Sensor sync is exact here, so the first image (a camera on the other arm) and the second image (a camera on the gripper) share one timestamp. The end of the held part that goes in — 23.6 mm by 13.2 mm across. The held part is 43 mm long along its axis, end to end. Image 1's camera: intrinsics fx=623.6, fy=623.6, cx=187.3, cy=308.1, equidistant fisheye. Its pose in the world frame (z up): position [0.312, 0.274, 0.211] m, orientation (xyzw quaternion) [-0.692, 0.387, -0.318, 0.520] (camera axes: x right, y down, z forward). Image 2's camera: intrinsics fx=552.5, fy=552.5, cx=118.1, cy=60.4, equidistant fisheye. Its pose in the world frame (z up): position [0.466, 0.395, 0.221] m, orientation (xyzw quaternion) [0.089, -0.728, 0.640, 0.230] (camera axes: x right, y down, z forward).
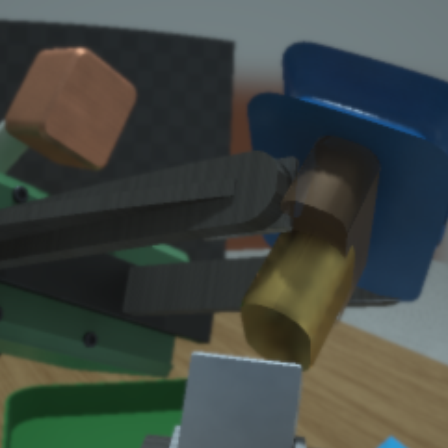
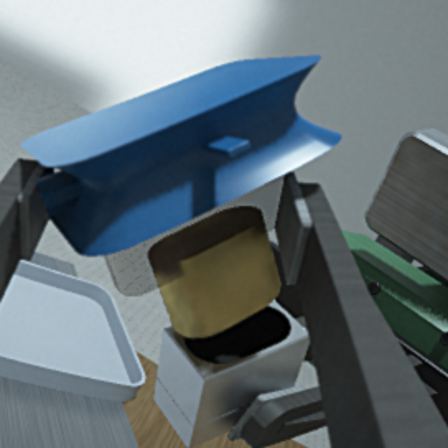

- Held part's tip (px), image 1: [276, 340]
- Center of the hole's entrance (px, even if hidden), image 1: [254, 368]
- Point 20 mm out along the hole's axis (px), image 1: [269, 250]
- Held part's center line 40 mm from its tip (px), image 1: [364, 169]
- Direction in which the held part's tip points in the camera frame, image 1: [-0.49, 0.81, -0.33]
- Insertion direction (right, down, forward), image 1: [-0.15, 0.97, -0.18]
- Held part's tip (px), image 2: [228, 307]
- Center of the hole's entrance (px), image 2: [239, 332]
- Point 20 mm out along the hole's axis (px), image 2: [256, 253]
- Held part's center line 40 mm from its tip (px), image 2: [170, 120]
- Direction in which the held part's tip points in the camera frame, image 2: [0.31, 0.95, 0.07]
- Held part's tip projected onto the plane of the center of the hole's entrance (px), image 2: [224, 326]
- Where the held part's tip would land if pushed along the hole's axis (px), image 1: [272, 371]

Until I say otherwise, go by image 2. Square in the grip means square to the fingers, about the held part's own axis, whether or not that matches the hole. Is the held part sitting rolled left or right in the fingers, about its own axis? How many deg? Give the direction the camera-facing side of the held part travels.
Right, 26°

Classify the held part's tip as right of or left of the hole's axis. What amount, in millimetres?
Left, 3.2 mm

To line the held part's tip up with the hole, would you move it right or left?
Right

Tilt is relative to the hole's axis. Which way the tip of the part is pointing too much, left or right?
It points too much to the right.

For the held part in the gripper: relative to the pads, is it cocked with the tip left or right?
Right

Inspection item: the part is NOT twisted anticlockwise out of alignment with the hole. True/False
True

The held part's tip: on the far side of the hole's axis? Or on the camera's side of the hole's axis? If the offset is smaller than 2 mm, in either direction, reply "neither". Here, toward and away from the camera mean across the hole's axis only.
neither

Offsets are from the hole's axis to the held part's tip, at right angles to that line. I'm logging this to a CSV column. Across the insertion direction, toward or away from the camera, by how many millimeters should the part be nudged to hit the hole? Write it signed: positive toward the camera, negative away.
1.0

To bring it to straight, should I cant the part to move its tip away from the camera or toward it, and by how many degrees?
Tip away from the camera, 5°

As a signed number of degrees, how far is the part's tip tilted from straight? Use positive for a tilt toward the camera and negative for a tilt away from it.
+5°

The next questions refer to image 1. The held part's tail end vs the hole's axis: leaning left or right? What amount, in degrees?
Right, 20°
